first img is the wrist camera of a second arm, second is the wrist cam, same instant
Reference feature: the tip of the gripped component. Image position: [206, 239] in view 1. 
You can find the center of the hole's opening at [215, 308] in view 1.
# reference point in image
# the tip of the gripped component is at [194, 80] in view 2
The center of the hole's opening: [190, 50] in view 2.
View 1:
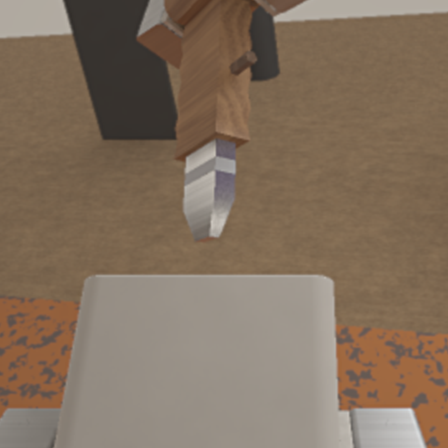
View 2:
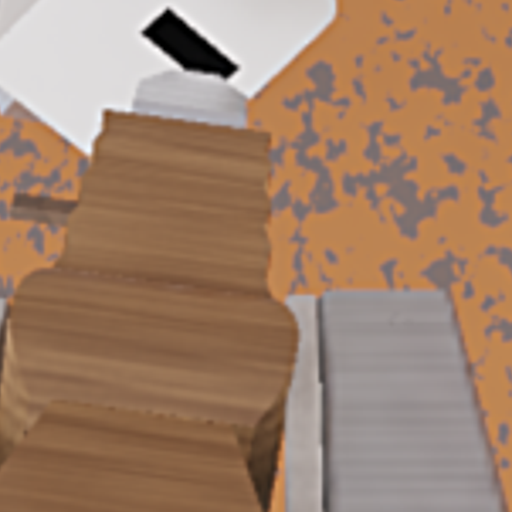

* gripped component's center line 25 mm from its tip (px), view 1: [211, 113]
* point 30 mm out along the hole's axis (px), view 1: [224, 157]
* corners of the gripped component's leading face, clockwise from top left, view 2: [171, 69], [218, 76], [216, 91], [169, 84]
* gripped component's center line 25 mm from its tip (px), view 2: [176, 193]
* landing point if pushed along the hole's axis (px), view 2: [190, 29]
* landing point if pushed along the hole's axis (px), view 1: [201, 305]

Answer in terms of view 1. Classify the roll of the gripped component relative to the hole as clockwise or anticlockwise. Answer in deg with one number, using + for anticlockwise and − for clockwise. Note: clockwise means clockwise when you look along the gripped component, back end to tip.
36

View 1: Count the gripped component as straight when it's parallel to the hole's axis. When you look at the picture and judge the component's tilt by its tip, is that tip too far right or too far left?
The tip is too far right.

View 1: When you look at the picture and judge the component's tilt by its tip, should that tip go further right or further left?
The tip should go further left.

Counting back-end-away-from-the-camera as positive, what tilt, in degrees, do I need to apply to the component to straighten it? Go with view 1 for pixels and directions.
9 degrees

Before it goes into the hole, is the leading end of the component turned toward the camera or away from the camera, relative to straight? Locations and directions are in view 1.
away

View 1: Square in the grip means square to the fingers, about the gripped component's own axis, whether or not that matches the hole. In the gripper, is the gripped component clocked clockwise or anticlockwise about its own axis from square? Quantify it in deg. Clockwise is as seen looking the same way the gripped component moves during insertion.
clockwise, 10°

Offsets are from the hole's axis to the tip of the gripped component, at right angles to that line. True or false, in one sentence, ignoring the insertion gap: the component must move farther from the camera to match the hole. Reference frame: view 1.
True, it must move farther from the camera.

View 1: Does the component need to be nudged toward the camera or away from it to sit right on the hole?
Away from it

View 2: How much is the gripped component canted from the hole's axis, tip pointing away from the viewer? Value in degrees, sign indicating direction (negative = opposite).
7

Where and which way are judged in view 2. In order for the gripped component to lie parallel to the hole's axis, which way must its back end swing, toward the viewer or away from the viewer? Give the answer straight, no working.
away
